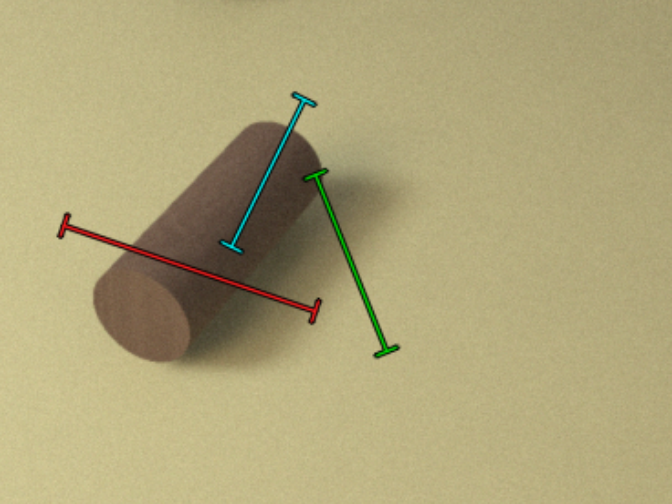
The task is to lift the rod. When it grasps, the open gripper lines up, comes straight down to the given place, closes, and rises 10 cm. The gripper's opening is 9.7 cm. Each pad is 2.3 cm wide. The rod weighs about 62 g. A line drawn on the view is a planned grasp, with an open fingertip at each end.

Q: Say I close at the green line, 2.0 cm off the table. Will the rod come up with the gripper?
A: No
